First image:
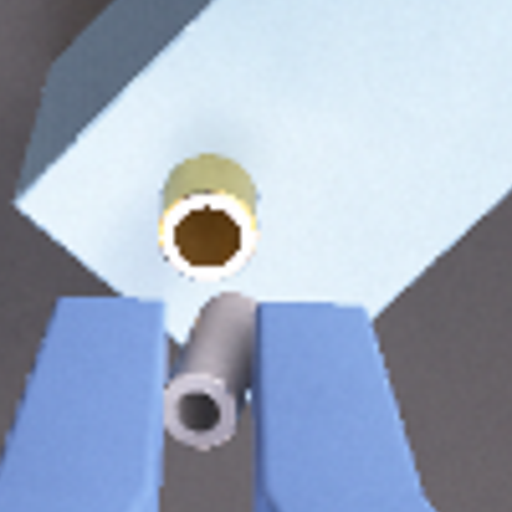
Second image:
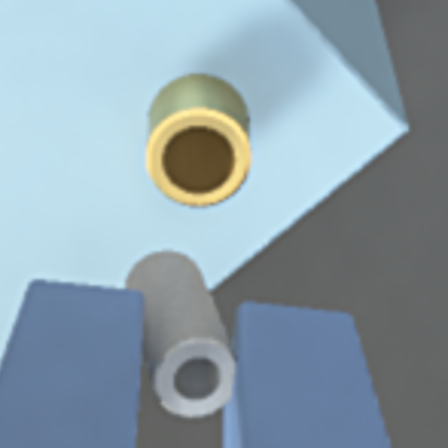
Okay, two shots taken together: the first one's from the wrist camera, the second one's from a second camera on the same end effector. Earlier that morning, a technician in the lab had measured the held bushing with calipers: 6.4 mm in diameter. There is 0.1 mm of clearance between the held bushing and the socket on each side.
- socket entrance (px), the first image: [207, 237]
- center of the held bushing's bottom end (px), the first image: [233, 326]
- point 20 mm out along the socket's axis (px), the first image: [203, 339]
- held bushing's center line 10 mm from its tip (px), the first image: [209, 384]
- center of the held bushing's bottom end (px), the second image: [163, 287]
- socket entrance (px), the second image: [198, 160]
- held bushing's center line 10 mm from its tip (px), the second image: [186, 349]
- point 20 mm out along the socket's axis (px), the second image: [198, 258]
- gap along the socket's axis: 21.4 mm
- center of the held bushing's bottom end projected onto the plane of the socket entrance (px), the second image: [167, 178]
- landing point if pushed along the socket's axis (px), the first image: [235, 218]

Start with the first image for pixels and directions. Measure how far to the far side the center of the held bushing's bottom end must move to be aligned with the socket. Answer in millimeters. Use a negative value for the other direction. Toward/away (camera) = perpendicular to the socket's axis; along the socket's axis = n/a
2.1

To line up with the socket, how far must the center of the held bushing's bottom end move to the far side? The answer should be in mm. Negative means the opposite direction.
2.1

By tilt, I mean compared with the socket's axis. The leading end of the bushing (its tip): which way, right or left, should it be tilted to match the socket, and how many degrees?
Left, 11°

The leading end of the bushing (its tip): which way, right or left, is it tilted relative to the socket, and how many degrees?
Right, 11°

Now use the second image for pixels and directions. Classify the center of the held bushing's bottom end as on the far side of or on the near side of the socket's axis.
far side
